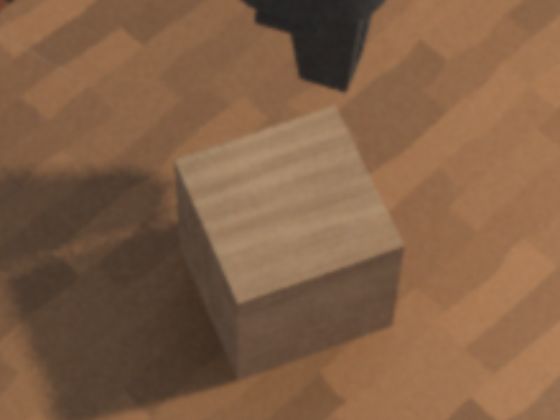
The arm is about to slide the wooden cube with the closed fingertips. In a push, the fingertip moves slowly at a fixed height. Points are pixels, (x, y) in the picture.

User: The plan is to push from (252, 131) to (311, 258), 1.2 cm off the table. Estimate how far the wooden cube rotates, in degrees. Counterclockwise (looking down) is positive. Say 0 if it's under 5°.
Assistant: -36
